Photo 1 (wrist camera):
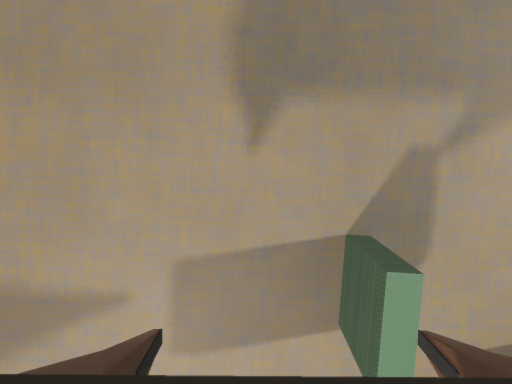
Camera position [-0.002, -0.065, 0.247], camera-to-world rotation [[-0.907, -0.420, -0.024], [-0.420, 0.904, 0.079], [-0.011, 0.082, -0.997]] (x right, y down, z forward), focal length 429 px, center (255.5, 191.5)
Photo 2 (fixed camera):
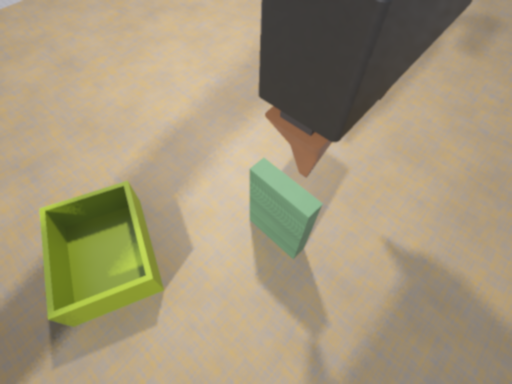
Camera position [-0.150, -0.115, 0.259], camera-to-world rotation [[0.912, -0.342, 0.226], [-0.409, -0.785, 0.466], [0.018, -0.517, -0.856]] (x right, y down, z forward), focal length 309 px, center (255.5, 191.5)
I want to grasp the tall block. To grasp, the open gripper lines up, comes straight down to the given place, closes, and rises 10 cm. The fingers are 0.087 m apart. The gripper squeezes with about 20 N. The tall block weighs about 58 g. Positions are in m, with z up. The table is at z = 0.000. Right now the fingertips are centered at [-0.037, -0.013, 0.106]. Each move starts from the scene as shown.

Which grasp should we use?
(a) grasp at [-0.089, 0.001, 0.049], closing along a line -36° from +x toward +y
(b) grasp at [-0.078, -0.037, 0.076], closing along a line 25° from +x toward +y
(b)

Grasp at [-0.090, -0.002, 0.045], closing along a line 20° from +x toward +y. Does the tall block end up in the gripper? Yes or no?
Yes

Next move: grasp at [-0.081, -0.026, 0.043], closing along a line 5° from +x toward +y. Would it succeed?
Yes

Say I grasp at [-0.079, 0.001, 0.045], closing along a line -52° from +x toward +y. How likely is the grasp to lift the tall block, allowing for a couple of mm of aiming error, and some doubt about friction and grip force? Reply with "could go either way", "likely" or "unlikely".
unlikely

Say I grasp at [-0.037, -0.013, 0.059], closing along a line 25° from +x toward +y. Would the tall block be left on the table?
Yes

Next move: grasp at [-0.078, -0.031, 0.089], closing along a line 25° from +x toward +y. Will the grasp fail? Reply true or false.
true
